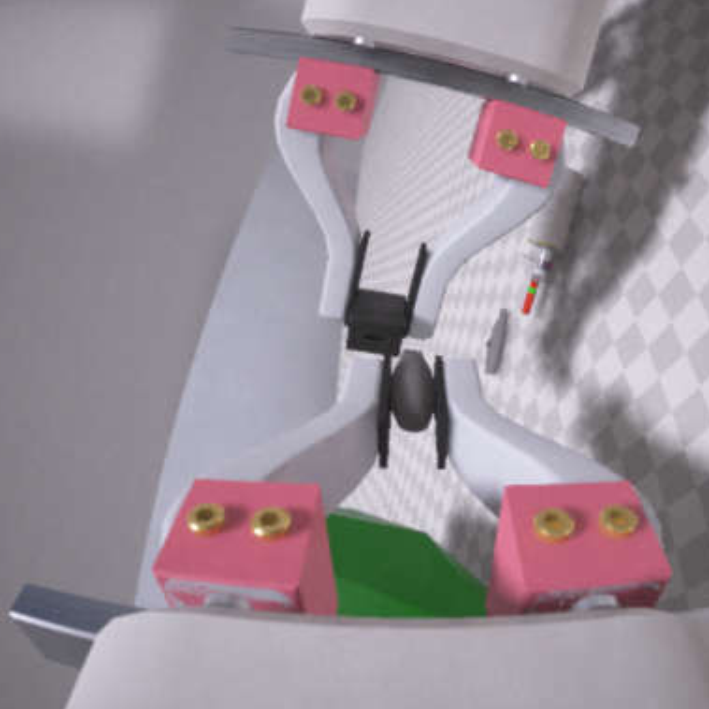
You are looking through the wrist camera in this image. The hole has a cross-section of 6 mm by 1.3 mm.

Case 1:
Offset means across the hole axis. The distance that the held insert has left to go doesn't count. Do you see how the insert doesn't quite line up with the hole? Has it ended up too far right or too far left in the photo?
It's ended up too far right.
